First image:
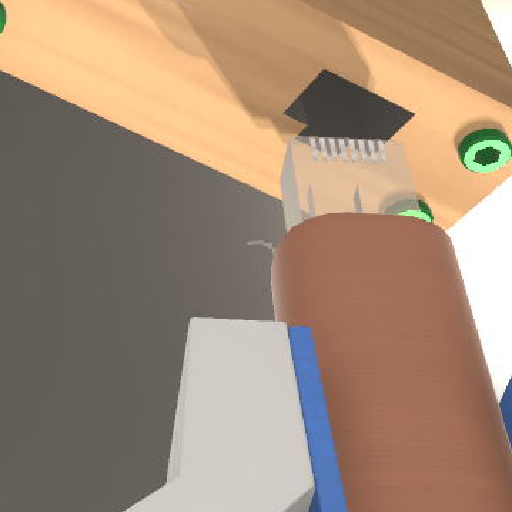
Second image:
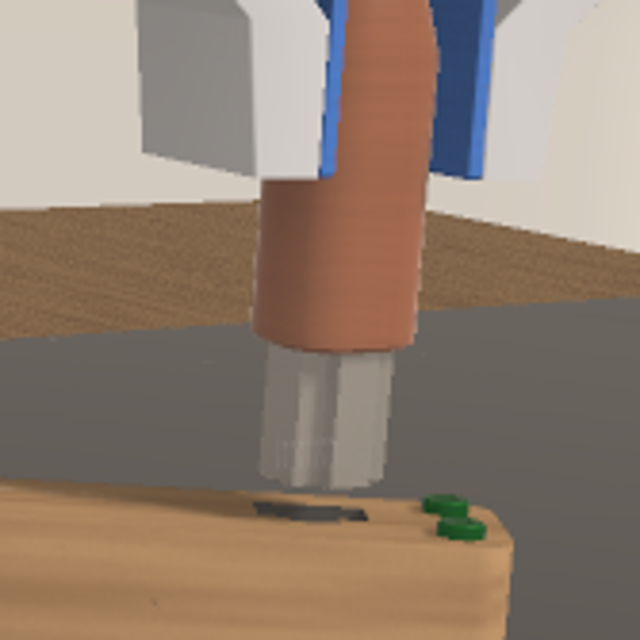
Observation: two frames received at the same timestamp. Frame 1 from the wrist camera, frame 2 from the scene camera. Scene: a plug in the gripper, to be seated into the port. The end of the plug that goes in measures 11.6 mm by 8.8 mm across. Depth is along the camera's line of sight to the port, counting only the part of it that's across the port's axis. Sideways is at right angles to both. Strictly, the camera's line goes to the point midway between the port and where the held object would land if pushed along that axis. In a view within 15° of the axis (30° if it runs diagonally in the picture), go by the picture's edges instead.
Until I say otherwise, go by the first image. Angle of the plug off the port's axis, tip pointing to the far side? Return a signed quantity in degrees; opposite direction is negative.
-1
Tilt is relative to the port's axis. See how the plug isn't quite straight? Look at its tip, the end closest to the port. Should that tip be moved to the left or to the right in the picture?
Left
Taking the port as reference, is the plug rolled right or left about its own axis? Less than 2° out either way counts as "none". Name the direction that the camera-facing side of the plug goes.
left
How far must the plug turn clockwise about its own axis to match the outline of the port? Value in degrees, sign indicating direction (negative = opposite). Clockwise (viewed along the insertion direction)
28
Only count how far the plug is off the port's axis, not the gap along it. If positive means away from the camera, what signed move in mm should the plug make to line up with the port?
-2.4 mm
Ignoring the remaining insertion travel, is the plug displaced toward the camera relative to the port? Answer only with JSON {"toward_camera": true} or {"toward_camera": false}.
{"toward_camera": false}
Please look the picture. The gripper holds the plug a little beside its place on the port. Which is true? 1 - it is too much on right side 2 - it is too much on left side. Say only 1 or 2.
2
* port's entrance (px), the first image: (348, 113)
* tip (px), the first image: (339, 159)
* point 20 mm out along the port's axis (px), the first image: (382, 241)
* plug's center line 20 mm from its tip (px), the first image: (366, 299)
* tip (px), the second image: (320, 478)
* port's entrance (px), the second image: (310, 511)
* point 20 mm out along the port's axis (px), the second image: (325, 328)
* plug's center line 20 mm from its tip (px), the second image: (335, 293)
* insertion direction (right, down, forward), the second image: [-0.08, 0.96, 0.26]
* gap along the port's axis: 4.3 mm
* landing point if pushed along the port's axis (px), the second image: (317, 517)
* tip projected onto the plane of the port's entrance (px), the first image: (333, 134)
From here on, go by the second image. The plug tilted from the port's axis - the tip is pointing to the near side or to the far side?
far side
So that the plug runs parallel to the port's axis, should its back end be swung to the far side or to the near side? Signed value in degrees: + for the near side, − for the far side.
-2
